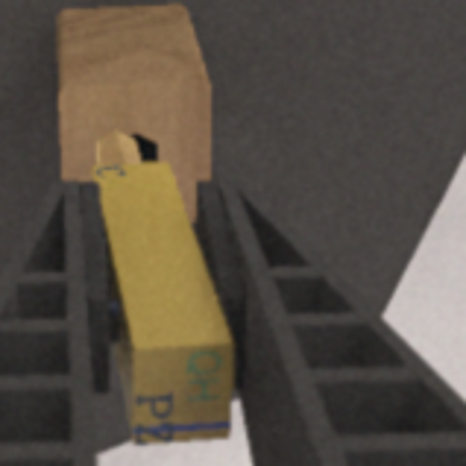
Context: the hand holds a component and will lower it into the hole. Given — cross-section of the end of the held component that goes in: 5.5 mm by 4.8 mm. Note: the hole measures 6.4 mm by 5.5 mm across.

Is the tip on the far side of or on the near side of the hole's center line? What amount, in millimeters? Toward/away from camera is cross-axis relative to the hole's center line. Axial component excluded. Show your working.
Tip at (115, 149), hole at (136, 155)
Gap along the axis ≈ 1.9 mm
Pushed straight in, it lands at (114, 143)
Its miss has a component of 15.2 px to the near side
Scale that way ≈ 7.05 px/mm
Offset = 15.2 / 7.05 = 2.2 mm
Answer: 2.2 mm to the near side
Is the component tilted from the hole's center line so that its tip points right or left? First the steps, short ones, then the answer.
Tip at (115, 149)
50 mm back along its center line: (179, 381)
If it were straight, that would be at (143, 387)
The difference has a component of 36.6 px right
At about 10.98 px/mm, that's 36.6 / 10.98 = 3.3 mm
Its rear end leans asin(3.3 / 50) = 4° that way, so its tip points left
Answer: left
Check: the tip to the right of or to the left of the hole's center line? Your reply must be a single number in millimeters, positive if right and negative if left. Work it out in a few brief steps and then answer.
Tip at (115, 149), hole at (136, 155)
Gap along the axis ≈ 1.9 mm
Pushed straight in, it lands at (114, 143)
Its miss has a component of 19.8 px left
Scale that way ≈ 7.78 px/mm
Offset = 19.8 / 7.78 = 2.5 mm
Answer: -2.5
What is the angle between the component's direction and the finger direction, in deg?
4
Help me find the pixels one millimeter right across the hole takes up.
7.8
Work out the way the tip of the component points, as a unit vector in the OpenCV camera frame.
[-0.10, -0.32, 0.94]
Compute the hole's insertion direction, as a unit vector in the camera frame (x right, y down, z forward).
[-0.03, -0.33, 0.94]
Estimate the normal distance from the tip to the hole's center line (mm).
3.3
